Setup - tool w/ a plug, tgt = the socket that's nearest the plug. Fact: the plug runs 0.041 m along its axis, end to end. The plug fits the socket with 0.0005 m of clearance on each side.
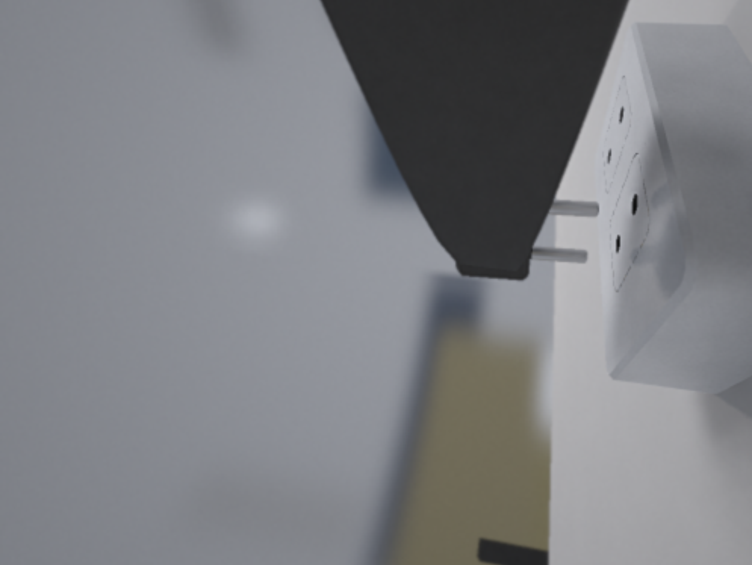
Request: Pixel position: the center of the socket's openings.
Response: (625, 225)
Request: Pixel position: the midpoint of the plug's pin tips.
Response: (592, 234)
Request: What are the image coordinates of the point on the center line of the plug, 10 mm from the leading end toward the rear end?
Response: (557, 232)
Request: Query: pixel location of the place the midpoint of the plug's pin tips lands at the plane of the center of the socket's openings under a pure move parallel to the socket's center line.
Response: (627, 237)
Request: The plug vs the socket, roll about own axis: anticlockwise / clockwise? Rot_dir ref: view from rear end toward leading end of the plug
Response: anticlockwise
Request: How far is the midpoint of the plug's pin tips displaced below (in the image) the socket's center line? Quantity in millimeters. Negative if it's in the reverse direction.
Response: 3.6
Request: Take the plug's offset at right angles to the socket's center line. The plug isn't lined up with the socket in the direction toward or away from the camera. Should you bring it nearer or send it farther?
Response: Farther
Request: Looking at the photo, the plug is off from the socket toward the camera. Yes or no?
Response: Yes
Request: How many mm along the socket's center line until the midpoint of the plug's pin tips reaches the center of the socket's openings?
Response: 10.0 mm
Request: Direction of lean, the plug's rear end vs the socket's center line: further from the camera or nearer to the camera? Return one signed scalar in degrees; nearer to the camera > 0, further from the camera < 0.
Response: 1.2
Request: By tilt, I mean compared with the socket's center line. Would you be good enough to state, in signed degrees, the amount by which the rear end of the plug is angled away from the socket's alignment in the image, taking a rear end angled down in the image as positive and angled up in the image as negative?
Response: +1.6°
